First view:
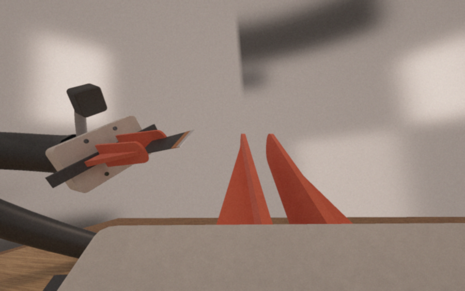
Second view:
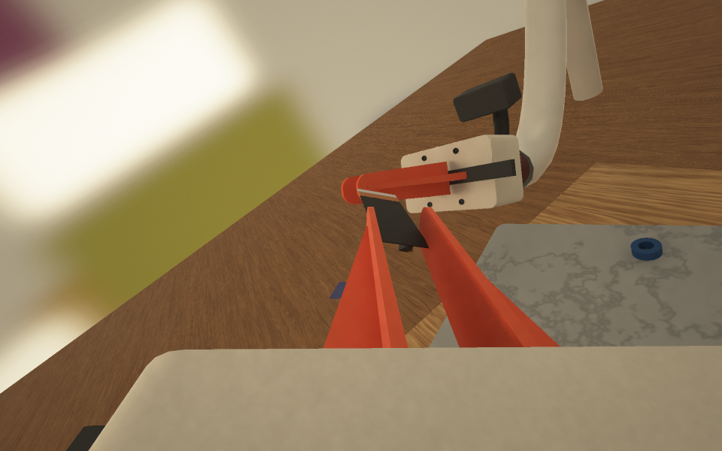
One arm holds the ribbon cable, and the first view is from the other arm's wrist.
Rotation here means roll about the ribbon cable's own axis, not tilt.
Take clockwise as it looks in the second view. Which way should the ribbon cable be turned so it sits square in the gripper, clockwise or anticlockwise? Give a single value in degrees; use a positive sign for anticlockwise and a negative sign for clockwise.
+12.1
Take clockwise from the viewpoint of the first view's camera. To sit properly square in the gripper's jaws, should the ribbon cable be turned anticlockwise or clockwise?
clockwise
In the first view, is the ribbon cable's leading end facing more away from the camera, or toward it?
toward
